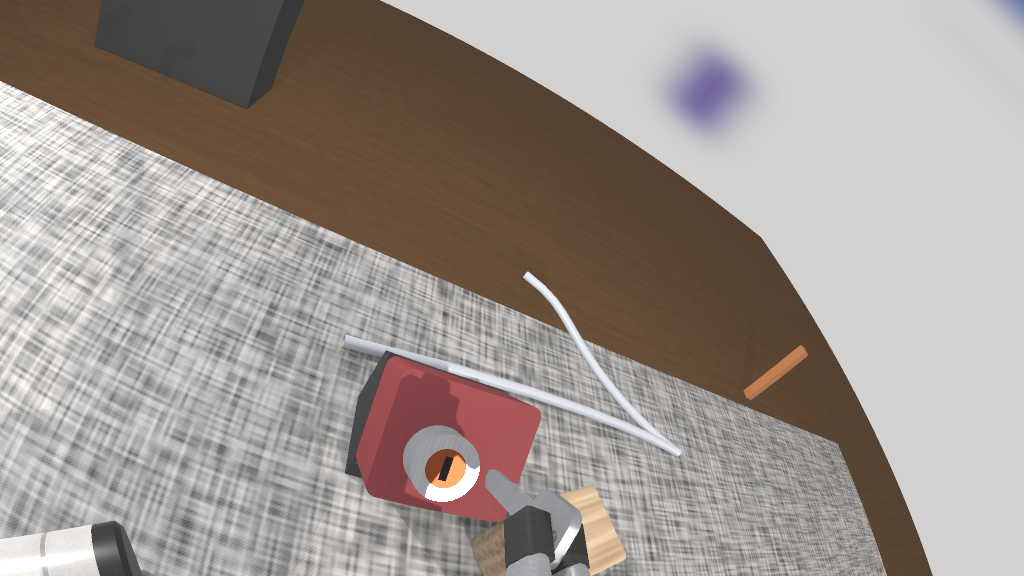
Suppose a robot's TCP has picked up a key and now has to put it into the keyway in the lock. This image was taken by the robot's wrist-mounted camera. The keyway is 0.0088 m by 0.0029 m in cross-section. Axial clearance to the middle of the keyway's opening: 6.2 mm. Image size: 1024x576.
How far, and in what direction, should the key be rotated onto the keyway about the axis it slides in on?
9 degrees counterclockwise
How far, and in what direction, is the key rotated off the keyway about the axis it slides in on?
9 degrees clockwise
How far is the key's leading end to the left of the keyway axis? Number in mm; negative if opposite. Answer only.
-13.7
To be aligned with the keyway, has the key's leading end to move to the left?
yes
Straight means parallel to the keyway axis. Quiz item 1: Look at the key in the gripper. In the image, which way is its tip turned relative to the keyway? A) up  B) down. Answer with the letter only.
A
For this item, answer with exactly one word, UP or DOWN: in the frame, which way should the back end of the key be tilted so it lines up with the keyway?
UP
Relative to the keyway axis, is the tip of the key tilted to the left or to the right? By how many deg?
1 deg right
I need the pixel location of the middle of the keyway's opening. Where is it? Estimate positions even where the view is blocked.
[445, 468]
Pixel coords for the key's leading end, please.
[490, 473]
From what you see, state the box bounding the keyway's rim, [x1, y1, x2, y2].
[437, 456, 453, 481]
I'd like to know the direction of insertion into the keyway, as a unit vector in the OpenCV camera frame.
[-0.41, 0.01, 0.91]
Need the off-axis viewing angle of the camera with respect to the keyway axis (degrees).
26
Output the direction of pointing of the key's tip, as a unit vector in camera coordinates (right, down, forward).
[-0.40, -0.02, 0.92]
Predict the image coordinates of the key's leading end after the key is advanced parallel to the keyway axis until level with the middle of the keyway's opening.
[483, 467]
